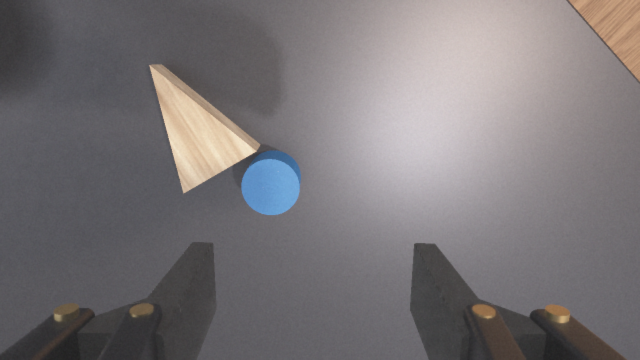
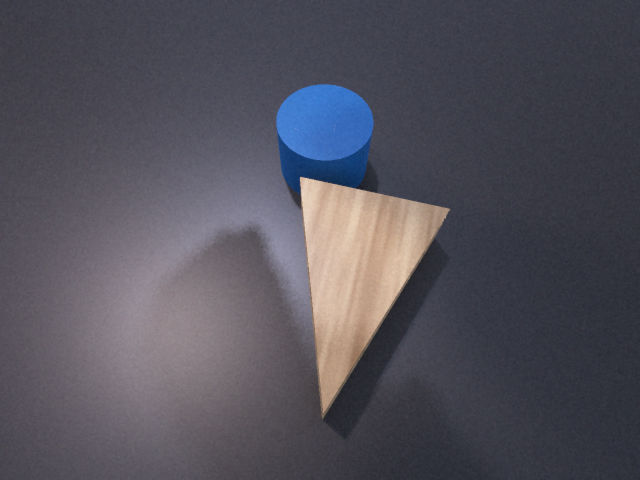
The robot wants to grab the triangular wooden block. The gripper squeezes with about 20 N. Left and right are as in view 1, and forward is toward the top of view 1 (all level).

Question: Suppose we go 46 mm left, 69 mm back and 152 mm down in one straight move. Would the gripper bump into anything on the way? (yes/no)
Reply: no
